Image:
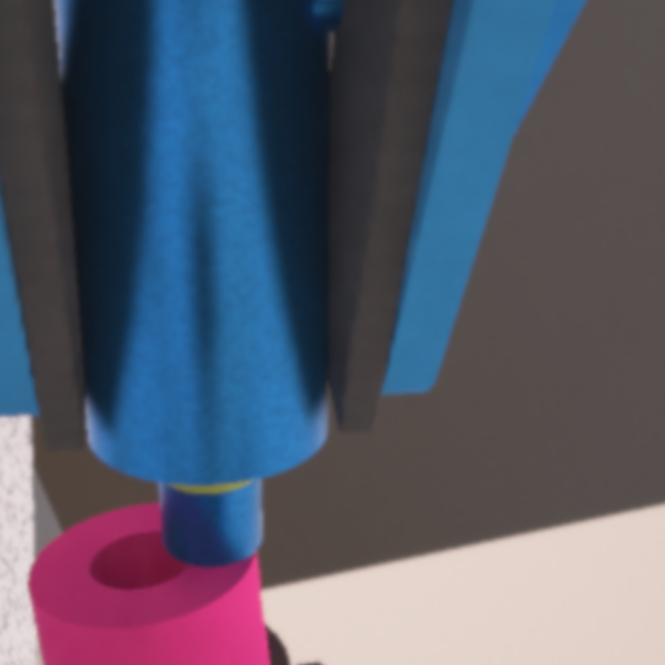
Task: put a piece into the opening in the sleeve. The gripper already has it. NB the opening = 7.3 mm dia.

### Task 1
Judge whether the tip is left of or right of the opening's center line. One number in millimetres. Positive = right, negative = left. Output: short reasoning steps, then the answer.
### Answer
Tip at (212, 540), opening at (141, 559)
Gap along the axis ≈ 0.5 mm
Pushed straight in, it lands at (212, 546)
Its miss has a component of 72.2 px right
Scale that way ≈ 14.66 px/mm
Offset = 72.2 / 14.66 = 4.9 mm
Answer: 4.9
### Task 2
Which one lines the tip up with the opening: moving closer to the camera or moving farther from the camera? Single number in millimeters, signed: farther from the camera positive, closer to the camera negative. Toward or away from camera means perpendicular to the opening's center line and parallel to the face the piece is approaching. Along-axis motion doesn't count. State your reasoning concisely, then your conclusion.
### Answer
Tip at (212, 540), opening at (141, 559)
Gap along the axis ≈ 0.5 mm
Pushed straight in, it lands at (212, 546)
Its miss has a component of 1.0 px farther from the camera
Scale that way ≈ 7.6 px/mm
Offset = 1.0 / 7.6 = 0.1 mm
Answer: -0.1
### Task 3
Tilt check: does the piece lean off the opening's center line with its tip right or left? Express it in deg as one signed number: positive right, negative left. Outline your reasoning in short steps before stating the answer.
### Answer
Tip at (212, 540)
30 mm back along its center line: (196, 101)
If it were straight, that would be at (152, 102)
The difference has a component of 42.8 px right
At about 16.7 px/mm, that's 42.8 / 16.7 = 2.6 mm
Its rear end leans asin(2.6 / 30) = 5° that way, so its tip points left
Answer: -5
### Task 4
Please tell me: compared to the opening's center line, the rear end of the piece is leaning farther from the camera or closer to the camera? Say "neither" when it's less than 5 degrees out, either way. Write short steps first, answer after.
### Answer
If it were straight, the piece would be seen about 60° from end-on
It's seen about 58° from end-on
Its rear end leans 60 - 58 = 2° closer to the camera, so its tip points farther from the camera
Answer: neither
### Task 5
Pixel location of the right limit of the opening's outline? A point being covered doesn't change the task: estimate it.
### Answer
(194, 550)
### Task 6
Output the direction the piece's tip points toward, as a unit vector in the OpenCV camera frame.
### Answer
[0.02, 0.95, 0.32]
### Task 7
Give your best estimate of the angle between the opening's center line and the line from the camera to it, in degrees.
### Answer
60
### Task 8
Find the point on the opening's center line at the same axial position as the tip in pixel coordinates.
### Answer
(140, 553)
